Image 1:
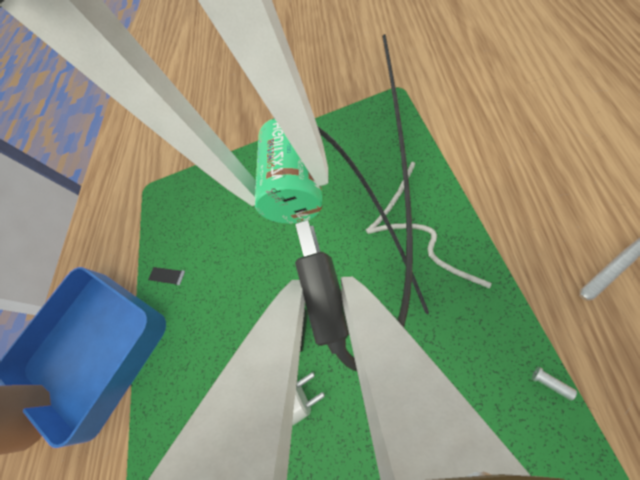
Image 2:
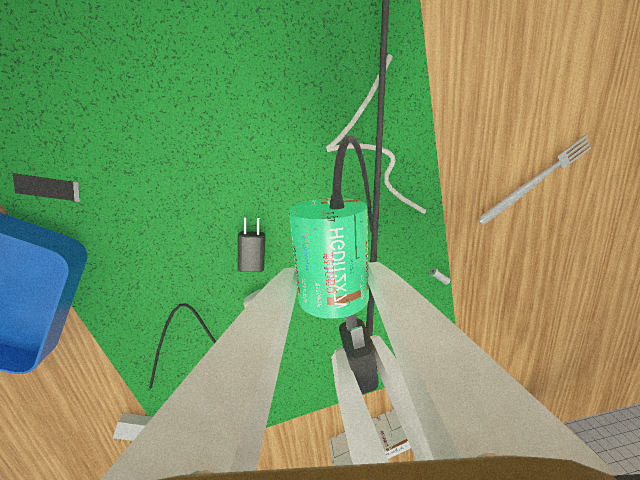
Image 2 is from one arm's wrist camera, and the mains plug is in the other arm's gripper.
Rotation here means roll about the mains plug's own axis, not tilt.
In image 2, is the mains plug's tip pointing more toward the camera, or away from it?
toward
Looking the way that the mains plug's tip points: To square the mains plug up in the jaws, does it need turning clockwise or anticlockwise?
clockwise
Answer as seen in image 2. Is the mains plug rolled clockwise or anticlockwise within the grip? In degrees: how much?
10 degrees clockwise
